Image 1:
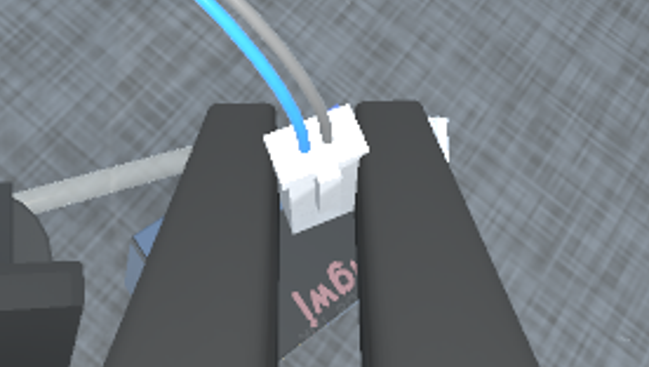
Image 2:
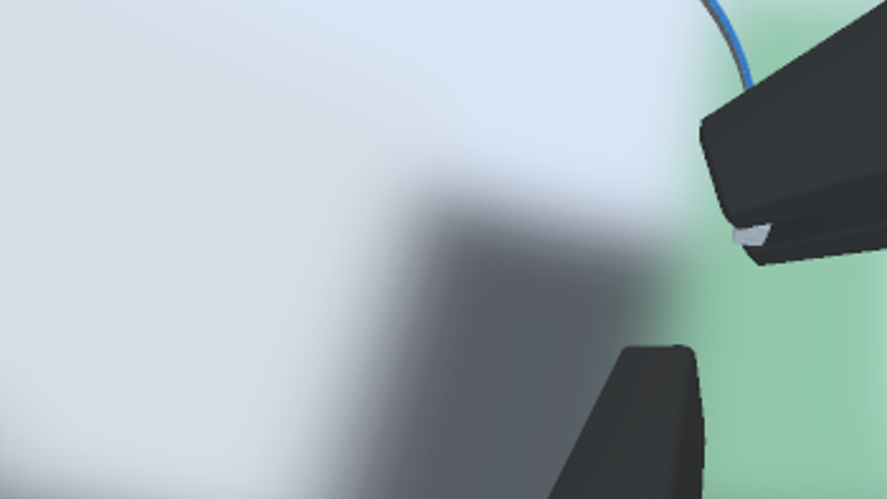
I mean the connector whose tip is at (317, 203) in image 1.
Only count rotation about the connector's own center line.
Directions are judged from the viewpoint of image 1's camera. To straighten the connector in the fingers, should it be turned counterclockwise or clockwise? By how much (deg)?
clockwise, 21 degrees

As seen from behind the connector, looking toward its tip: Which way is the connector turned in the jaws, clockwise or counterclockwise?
counterclockwise

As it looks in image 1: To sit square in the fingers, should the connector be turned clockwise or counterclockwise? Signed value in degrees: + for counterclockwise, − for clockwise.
-21
